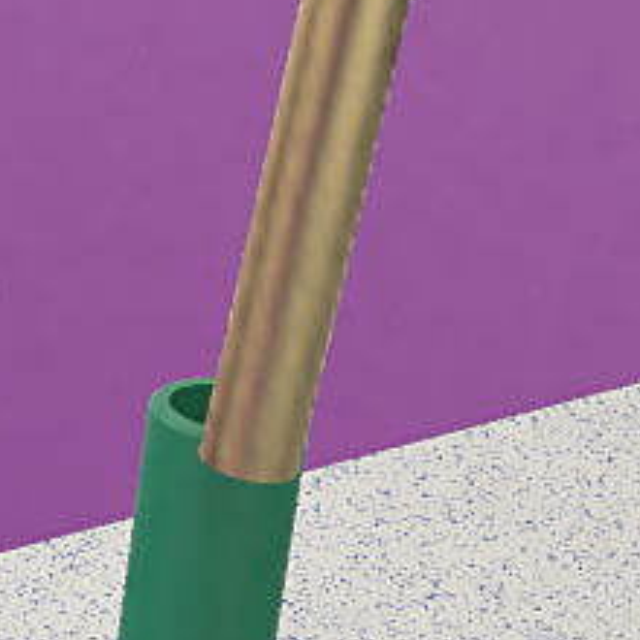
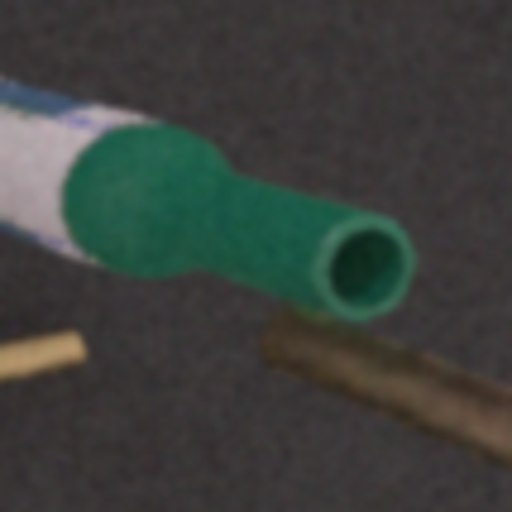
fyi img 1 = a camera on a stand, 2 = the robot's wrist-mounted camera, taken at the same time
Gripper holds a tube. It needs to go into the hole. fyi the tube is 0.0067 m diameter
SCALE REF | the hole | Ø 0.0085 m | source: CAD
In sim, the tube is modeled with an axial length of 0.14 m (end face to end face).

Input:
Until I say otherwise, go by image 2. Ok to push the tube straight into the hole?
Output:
Not yet. Tilt the tube's rear end 4 deg to the near side, pivoting on its leading end. Move the tube 8.9 mm toward the top of the picture and 5.2 mm to the far side. Then guide it straight in.
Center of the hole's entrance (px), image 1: (230, 407)
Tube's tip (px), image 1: (248, 461)
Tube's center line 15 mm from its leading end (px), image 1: (298, 248)
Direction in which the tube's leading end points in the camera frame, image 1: [-0.17, 0.89, 0.41]
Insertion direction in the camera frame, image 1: [-0.10, 0.90, 0.43]
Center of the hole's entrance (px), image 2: (367, 268)
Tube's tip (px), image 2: (290, 337)
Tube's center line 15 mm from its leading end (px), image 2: (387, 378)
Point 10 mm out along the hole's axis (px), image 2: (426, 287)
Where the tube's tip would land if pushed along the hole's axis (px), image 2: (288, 336)
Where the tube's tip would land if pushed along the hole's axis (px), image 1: (247, 467)

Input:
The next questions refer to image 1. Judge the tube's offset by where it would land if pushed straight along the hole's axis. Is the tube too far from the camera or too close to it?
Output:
Too close to the camera, by 10.1 mm.
